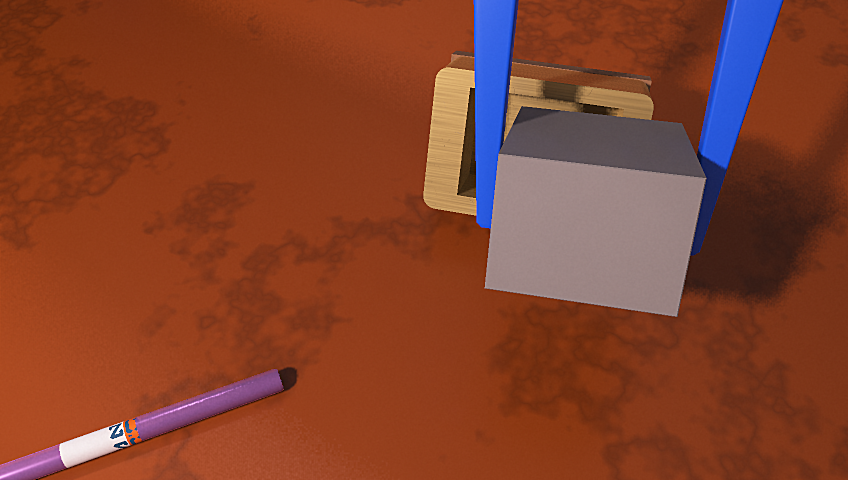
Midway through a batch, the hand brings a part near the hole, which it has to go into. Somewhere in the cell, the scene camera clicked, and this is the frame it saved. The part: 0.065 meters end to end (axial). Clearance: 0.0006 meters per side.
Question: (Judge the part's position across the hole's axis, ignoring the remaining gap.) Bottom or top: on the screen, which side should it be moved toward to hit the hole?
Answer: top
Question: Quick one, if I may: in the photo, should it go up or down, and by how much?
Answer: Up, 2.3 mm
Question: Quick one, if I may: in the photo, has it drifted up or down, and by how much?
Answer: Down, 2.3 mm
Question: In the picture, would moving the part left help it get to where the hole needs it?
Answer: Yes
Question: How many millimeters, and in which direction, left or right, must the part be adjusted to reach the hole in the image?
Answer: 19.6 mm, left
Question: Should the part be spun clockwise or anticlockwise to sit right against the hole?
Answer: clockwise
